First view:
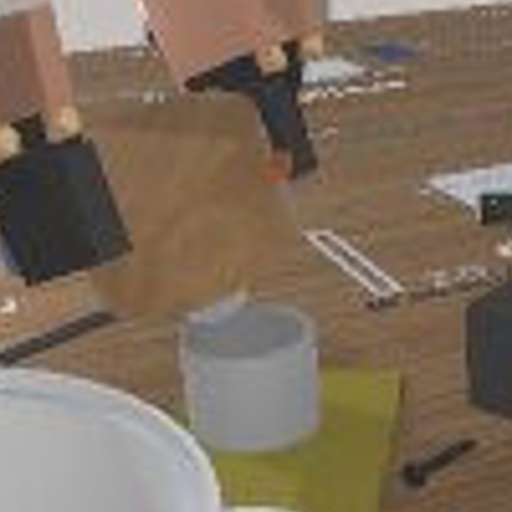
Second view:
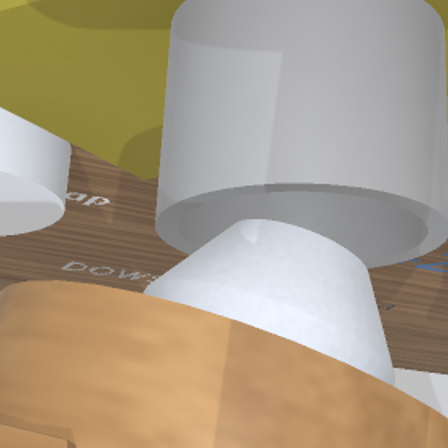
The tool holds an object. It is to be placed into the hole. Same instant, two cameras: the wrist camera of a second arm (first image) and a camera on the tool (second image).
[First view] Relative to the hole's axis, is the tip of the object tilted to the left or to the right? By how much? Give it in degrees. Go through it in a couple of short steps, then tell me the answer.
Tip at (216, 303)
30 mm back along its center line: (168, 192)
If it were straight, that would be at (203, 176)
The difference has a component of 35.8 px to the left
At about 4.61 px/mm, that's 35.8 / 4.61 = 7.8 mm
Its tail end leans asin(7.8 / 30) = 15° that way, so its tip points to the right
Answer: 15 degrees right
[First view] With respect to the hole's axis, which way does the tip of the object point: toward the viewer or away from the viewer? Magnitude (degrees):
10 degrees away
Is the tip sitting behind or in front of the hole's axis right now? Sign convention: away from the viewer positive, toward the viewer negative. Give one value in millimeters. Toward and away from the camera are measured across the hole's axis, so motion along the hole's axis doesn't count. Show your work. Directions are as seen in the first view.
The first view: tip at (216, 303), hole at (246, 330)
The second view: tip at (299, 253), hole at (303, 232)
Let g be the gap along the axis, d the offset away from the first view's camera, and s the offset to the right in the first view
s ≈ -6.2 mm
In the first view it looks 6.6 mm out along the axis: 0.91 g + 0.4 d + 0.01 s = 6.6
In the second view it looks -0.3 mm across the axis (right is positive): 0.7 d + 0.71 s = -0.3
Solving: g = 4.7 mm, d = 5.9 mm
Answer: 5.9
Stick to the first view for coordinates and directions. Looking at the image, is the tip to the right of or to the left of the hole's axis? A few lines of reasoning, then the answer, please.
Tip at (216, 303), hole at (246, 330)
Gap along the axis ≈ 4.7 mm
Pushed straight in, it lands at (217, 322)
Its miss has a component of 27.4 px to the left
Scale that way ≈ 4.43 px/mm
Offset = 27.4 / 4.43 = 6.2 mm
Answer: Left
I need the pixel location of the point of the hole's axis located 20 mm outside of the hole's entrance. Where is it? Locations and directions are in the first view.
(238, 246)
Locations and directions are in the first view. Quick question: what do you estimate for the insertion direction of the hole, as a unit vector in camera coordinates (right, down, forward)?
[0.03, 0.97, 0.23]
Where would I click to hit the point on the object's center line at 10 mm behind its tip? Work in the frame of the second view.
(263, 352)
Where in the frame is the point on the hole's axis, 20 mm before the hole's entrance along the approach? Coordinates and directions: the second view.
(298, 434)
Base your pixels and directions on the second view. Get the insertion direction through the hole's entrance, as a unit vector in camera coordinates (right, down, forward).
[0.00, -0.88, 0.47]
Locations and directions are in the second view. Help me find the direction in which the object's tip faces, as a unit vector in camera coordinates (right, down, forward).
[0.30, -0.81, 0.51]
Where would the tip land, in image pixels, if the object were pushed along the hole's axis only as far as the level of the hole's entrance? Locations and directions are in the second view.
(300, 206)
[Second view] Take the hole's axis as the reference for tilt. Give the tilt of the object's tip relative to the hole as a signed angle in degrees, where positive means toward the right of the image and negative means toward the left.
+18°
